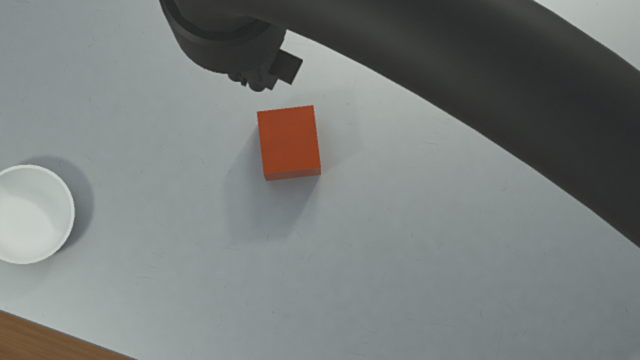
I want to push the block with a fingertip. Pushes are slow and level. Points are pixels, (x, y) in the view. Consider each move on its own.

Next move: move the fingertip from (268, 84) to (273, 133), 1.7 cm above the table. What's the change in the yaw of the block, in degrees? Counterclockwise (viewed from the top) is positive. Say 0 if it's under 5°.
11

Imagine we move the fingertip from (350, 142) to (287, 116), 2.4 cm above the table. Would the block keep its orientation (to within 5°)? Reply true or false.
false

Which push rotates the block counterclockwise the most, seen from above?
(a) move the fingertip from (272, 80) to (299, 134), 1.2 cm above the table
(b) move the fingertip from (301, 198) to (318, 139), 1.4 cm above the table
(b)

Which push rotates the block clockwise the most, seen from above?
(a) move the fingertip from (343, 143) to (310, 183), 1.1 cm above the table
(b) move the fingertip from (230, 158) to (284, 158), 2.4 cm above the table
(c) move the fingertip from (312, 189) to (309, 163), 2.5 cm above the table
(a)
